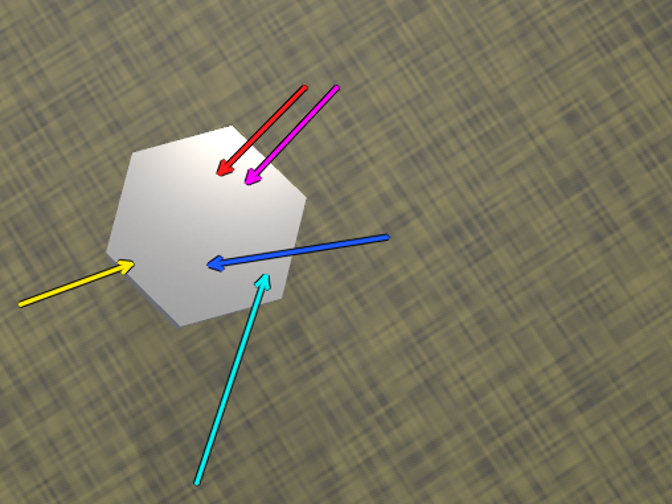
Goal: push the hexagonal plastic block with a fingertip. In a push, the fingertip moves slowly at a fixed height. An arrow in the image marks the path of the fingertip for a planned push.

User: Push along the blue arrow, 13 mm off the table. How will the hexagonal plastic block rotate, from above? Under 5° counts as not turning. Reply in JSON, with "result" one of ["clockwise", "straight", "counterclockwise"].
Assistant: {"result": "clockwise"}
